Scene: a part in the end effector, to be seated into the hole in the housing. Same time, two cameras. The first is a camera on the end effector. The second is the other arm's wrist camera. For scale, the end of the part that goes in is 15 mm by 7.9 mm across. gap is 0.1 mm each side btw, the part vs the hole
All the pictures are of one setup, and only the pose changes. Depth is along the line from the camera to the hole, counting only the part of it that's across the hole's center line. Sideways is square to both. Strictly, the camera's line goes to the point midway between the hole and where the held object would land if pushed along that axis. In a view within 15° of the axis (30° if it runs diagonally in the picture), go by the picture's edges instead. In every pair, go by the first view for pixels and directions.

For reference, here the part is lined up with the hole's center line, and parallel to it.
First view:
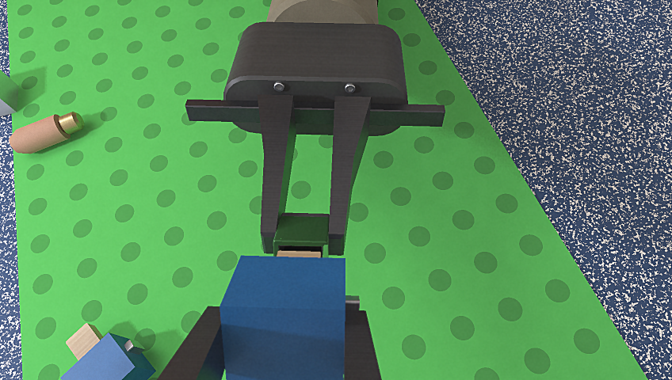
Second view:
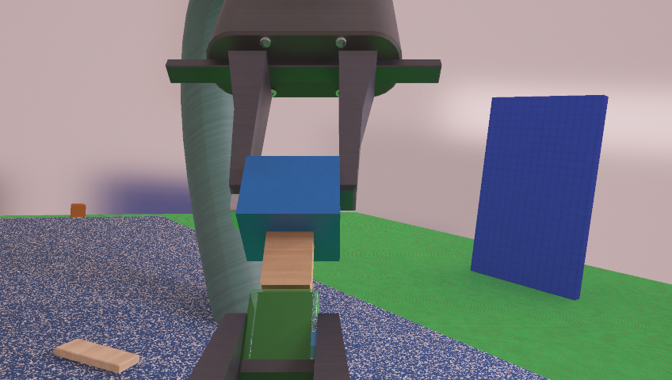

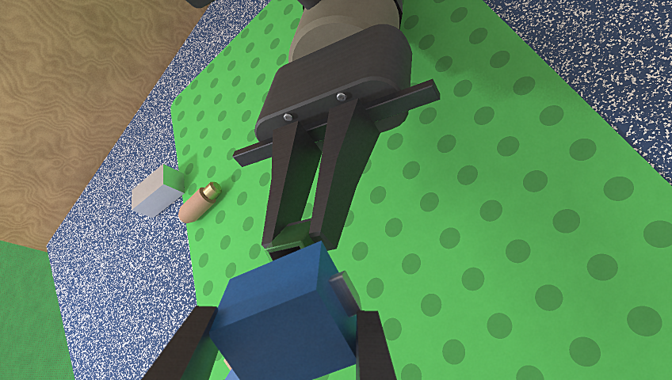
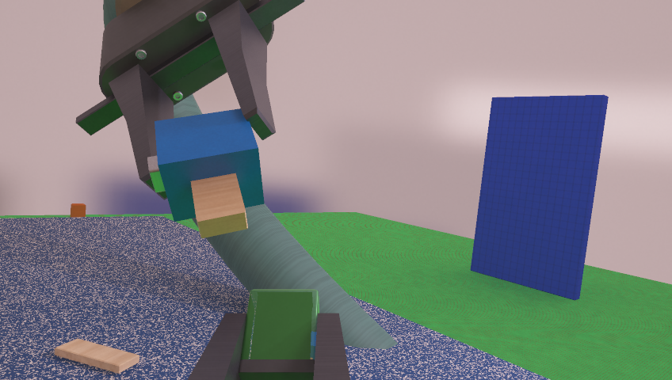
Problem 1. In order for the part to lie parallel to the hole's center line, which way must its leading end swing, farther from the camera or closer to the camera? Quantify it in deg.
Closer, 13 degrees
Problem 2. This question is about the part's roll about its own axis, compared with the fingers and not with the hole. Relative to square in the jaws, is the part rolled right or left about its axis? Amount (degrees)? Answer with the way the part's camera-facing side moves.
Left, 27 degrees
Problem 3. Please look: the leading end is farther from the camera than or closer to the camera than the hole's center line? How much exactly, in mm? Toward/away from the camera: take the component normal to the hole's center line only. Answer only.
Closer, 21.7 mm
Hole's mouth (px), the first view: [288, 258]
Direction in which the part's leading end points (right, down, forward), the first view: [0.02, -0.37, 0.93]

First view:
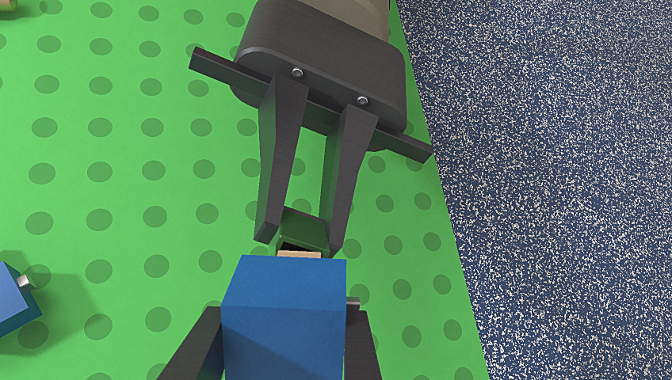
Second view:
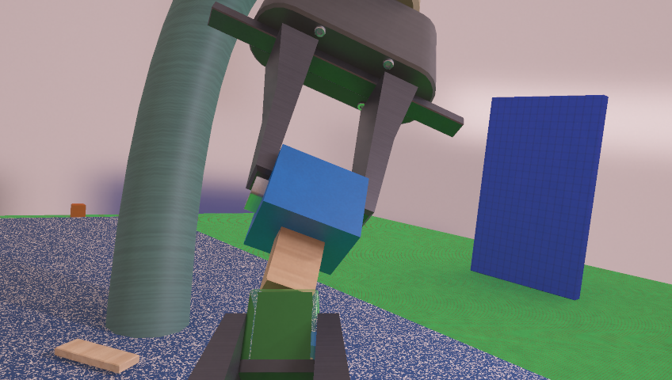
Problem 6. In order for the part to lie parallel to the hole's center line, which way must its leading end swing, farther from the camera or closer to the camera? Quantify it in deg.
Closer, 4 degrees
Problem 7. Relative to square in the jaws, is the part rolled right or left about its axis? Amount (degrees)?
Right, 1 degree
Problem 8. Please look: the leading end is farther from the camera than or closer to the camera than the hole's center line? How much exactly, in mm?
Closer, 0.1 mm
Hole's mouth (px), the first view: [299, 257]
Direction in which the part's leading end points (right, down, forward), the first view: [0.02, -0.37, 0.93]

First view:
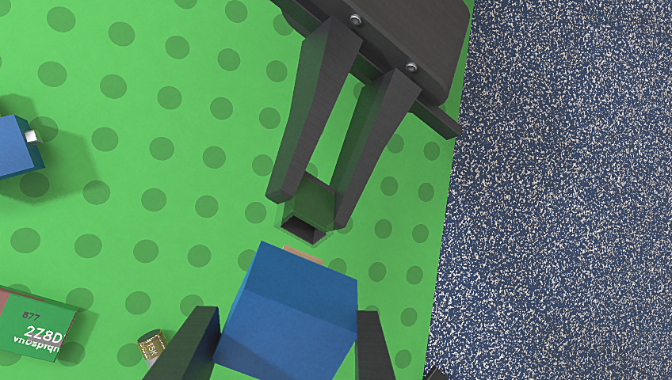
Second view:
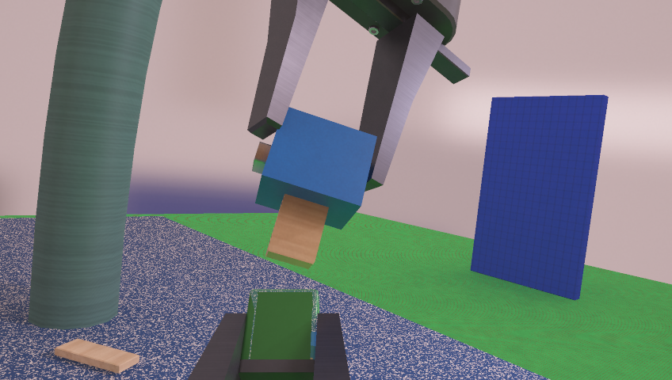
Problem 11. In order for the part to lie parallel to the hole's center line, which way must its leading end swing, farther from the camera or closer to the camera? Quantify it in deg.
Closer, 22 degrees
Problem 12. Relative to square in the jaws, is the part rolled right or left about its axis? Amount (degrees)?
Right, 24 degrees
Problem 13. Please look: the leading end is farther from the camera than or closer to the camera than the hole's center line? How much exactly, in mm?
0.0 mm
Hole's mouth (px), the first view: [303, 230]
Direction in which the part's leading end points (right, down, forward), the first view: [0.02, -0.37, 0.93]

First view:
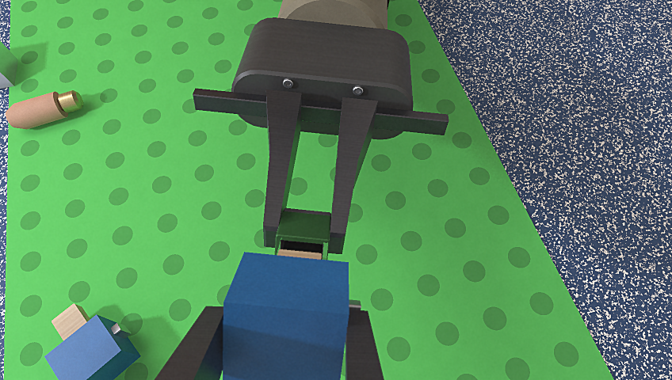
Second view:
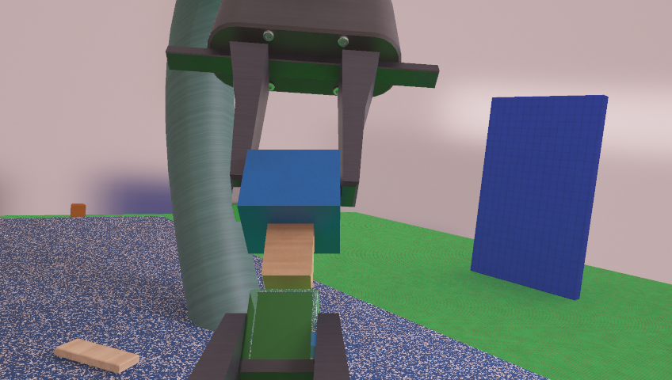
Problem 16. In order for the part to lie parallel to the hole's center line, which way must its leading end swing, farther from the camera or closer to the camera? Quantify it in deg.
0 degrees
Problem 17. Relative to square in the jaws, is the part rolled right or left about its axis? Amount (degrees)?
Right, 5 degrees
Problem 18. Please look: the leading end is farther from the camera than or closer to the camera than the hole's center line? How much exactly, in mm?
Closer, 0.1 mm
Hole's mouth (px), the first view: [301, 252]
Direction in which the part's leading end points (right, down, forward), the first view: [0.02, -0.37, 0.93]
